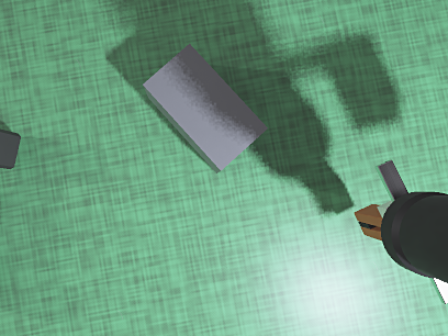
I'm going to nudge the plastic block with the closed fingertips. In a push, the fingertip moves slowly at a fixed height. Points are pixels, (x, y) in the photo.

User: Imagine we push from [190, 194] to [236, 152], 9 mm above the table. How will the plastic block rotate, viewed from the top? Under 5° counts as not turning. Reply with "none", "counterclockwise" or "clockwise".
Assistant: counterclockwise
